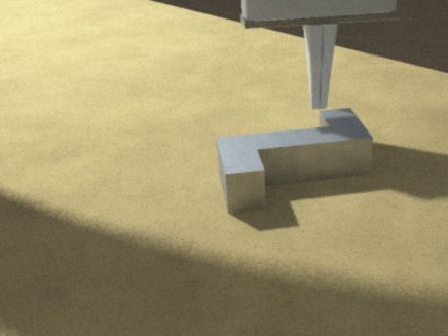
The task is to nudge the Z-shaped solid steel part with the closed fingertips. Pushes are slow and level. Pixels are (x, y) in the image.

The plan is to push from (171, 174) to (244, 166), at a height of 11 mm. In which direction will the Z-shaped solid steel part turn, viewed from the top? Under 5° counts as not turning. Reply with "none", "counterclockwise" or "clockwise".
none
